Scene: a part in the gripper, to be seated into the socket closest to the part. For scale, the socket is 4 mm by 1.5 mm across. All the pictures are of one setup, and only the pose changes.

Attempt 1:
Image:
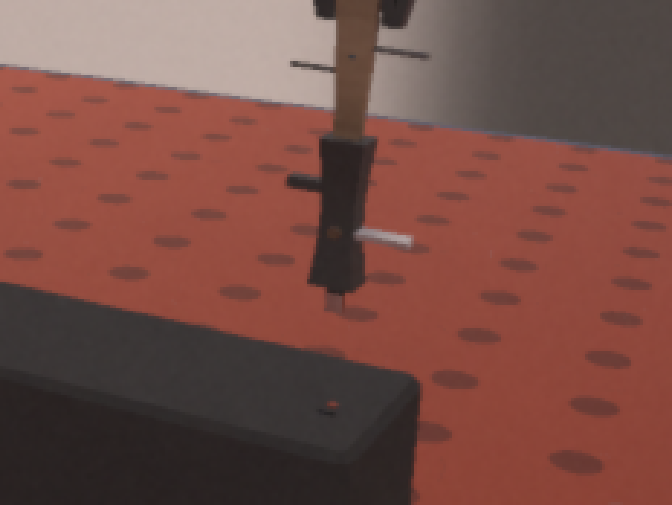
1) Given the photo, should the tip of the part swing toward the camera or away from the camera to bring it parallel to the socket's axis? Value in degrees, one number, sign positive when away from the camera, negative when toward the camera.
0

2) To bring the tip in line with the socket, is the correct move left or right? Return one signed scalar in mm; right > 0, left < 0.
0

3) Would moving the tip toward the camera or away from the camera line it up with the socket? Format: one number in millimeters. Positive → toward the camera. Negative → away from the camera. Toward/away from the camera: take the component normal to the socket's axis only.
0

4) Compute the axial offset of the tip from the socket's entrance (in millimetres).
20

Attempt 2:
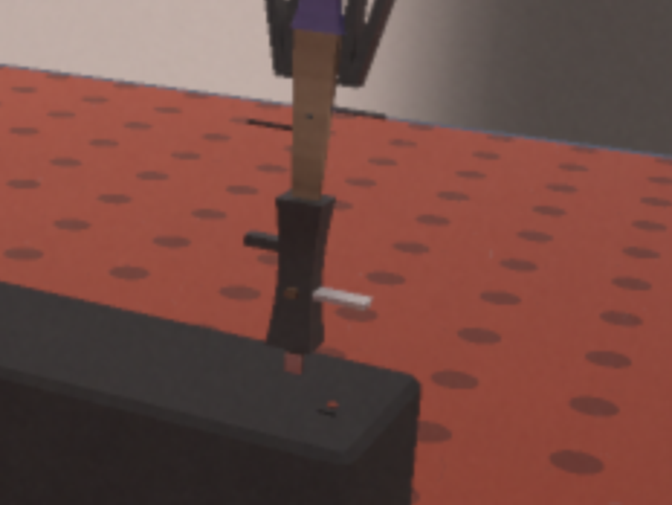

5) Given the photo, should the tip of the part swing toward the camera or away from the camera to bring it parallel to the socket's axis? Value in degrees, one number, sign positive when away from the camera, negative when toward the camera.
0

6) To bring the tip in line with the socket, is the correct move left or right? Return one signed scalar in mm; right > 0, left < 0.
7

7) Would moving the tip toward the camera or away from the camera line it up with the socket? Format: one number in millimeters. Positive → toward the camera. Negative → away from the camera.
-5

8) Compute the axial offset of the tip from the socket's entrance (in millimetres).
10
